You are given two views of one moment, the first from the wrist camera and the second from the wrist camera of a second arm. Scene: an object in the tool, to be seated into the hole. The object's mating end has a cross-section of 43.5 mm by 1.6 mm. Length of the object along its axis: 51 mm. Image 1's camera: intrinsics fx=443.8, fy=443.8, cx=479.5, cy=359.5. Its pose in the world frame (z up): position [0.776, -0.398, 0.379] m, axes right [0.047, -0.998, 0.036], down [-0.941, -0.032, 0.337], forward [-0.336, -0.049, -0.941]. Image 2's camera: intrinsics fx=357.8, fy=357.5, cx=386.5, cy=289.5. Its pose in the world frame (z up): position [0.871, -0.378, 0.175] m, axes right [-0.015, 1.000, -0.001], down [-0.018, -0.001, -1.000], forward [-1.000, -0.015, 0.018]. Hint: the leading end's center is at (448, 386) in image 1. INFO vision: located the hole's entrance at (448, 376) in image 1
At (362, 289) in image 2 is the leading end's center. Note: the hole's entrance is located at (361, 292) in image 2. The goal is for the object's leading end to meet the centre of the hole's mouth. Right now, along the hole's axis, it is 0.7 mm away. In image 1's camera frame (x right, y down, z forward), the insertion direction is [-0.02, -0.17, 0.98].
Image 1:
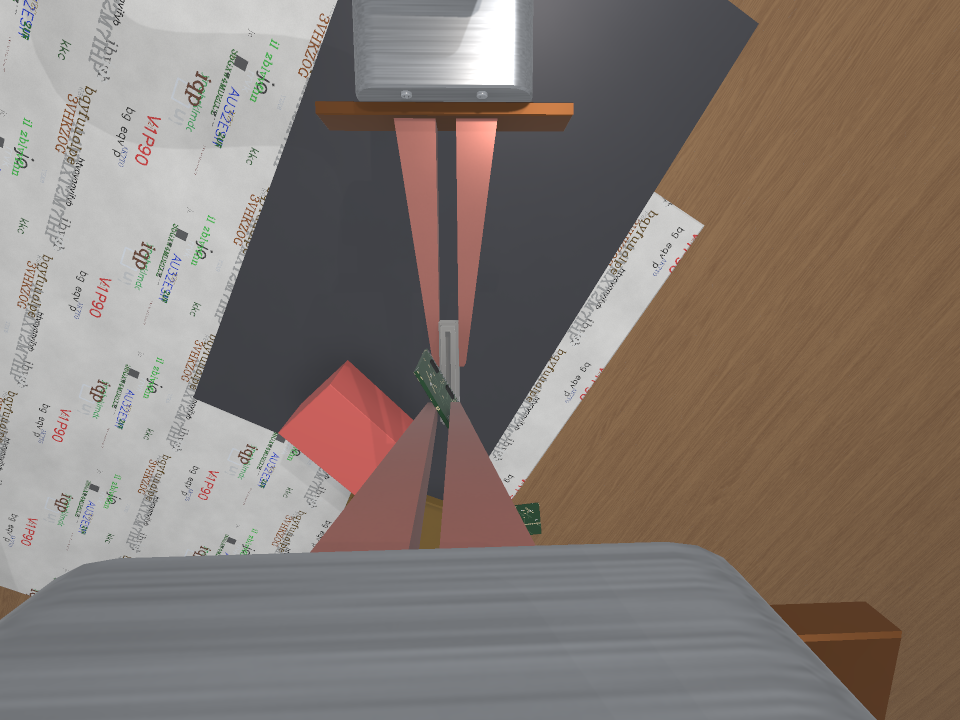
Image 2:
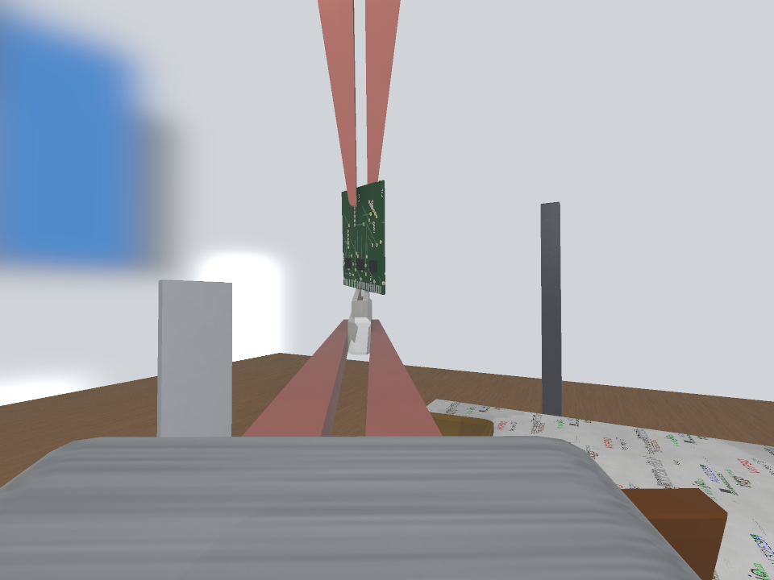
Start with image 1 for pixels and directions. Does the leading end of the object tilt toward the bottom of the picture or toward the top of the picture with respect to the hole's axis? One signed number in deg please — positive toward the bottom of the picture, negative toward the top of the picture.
-1
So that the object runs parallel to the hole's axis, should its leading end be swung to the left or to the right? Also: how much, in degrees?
Right, 1°
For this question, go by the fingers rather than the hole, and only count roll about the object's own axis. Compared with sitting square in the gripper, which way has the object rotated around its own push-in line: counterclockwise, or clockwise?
It has rotated counterclockwise, by 29 degrees.
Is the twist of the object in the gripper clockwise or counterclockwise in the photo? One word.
counterclockwise
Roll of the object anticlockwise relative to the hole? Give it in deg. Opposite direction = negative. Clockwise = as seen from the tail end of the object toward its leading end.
29
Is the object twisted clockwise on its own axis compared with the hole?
No
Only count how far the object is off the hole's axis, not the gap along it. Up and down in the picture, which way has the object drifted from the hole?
Down
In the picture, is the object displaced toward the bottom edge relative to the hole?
Yes
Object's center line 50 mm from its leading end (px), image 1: (445, 419)
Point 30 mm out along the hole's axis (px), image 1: (445, 391)
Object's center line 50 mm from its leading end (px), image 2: (360, 188)
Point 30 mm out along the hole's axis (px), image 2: (362, 230)
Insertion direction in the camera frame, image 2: [-0.01, 0.99, 0.15]
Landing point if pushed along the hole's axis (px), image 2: (362, 290)
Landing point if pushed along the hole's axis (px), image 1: (448, 386)
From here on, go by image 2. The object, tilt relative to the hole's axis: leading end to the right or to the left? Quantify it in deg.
Right, 1°
